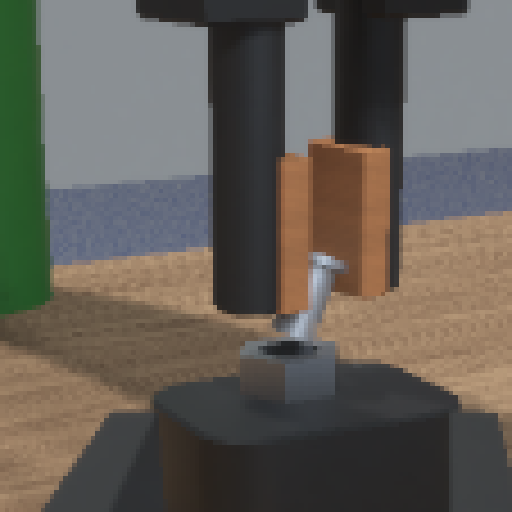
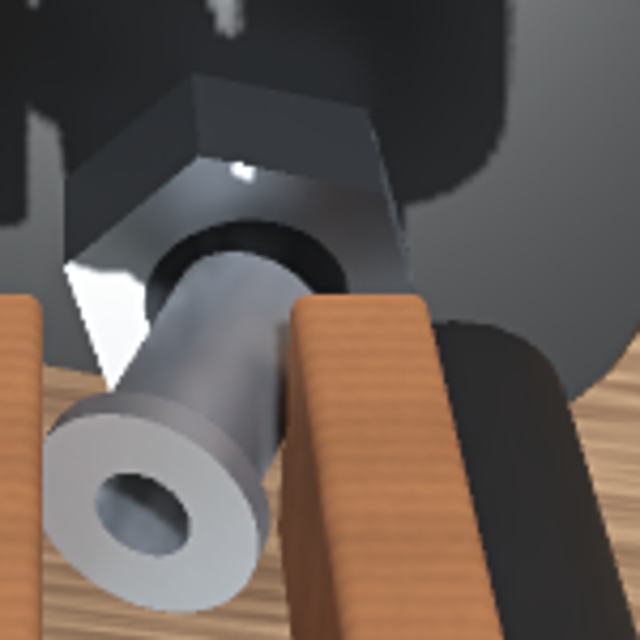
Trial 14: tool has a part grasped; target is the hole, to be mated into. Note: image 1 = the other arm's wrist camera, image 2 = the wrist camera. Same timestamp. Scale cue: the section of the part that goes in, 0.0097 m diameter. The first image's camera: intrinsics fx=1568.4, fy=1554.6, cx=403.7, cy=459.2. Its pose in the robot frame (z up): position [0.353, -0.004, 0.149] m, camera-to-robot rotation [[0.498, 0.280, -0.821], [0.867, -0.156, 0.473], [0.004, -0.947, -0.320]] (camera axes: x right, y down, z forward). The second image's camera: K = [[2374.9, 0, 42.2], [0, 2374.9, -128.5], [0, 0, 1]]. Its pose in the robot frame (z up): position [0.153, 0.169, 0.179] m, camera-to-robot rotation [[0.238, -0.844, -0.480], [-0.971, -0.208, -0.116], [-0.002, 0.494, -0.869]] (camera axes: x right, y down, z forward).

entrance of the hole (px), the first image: (289, 349)
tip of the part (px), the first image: (291, 336)
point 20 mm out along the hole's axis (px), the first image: (287, 255)
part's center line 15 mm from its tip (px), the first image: (314, 268)
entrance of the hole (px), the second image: (246, 301)
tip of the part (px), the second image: (251, 320)
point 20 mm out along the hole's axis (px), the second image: (273, 543)
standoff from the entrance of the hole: 3 mm
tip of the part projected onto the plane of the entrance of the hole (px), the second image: (247, 288)
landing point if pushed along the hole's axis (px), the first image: (292, 350)
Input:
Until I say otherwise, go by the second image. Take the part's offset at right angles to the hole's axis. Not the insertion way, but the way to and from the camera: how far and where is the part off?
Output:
1 mm too close to the camera
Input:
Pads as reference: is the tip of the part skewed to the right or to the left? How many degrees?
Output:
right, 23.3°
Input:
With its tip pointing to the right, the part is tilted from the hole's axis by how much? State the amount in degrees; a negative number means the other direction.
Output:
22.7
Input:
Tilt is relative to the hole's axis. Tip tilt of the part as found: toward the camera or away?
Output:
As found, the tip is tilted 5.2° away from the camera.
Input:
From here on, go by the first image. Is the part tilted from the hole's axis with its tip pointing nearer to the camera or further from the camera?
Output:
nearer
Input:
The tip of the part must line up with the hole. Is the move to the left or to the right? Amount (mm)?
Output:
left, 1 mm
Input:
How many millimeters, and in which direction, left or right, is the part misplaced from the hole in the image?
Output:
1 mm, right
